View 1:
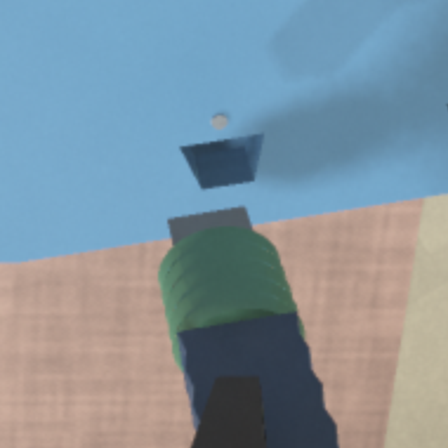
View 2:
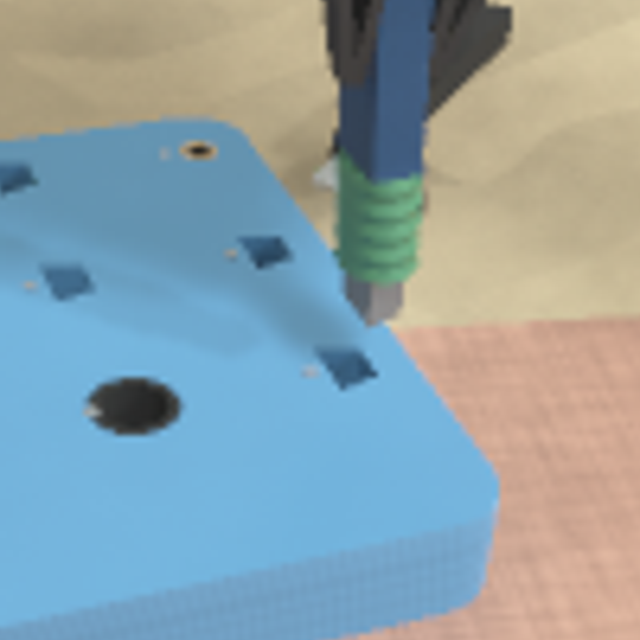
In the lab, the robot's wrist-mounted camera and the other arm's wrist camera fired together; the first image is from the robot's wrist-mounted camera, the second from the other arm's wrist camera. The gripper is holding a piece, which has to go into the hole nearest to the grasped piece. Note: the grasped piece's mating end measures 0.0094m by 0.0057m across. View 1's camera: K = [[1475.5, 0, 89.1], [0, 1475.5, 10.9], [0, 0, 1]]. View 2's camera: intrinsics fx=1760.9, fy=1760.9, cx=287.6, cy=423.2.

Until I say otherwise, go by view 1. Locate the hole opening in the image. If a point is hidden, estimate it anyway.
(224, 163)

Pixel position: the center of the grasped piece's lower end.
(208, 232)

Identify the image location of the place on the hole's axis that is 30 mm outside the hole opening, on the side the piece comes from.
(262, 306)

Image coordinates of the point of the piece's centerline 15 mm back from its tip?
(227, 301)

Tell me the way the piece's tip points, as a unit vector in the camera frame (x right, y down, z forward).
[-0.06, -0.37, 0.93]

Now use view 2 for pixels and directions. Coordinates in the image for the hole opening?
(348, 366)

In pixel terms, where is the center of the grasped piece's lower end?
(374, 308)

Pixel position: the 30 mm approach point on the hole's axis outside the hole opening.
(365, 191)

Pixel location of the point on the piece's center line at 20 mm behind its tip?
(378, 186)

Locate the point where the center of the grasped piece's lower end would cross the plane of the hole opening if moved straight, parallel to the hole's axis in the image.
(366, 379)

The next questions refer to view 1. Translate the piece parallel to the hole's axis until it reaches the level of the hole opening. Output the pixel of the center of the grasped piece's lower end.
(196, 176)

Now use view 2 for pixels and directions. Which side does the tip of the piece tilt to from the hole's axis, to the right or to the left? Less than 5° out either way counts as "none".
none

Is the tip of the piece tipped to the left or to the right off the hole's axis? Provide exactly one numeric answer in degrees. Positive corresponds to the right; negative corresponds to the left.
3

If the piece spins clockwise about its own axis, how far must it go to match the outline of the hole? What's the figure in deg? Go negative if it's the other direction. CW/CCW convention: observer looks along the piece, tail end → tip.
0

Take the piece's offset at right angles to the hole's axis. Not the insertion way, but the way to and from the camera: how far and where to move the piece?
3 mm farther from the camera

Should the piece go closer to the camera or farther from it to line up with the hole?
Farther

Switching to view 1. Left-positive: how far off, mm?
4 mm

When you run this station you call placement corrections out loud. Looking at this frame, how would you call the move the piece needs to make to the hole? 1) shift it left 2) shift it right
2
